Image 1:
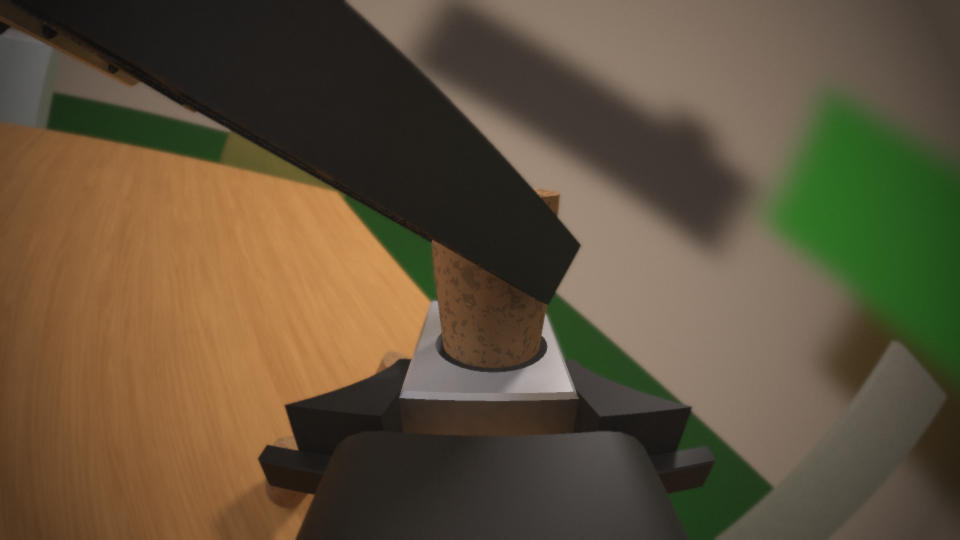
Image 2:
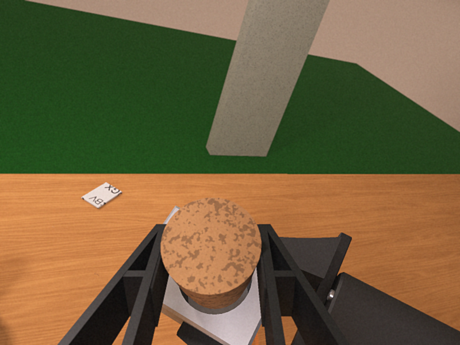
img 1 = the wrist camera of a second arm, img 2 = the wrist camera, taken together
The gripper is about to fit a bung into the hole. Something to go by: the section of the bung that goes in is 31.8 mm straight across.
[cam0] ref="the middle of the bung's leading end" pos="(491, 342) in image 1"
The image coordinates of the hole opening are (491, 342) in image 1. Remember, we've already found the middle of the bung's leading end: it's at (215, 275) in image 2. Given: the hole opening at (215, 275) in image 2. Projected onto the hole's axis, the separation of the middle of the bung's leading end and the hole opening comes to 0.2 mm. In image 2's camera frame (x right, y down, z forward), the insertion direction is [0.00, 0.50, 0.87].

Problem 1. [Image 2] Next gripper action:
It's lined up and straight, so slide it straight in.
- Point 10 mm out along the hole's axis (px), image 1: (492, 311)
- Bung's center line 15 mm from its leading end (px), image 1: (492, 294)
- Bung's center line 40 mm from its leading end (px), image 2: (211, 246)
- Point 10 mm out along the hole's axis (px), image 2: (214, 269)
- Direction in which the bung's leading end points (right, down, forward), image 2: [0.00, 0.50, 0.87]
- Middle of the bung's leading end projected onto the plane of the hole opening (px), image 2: (215, 275)
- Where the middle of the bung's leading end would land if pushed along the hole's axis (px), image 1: (491, 343)
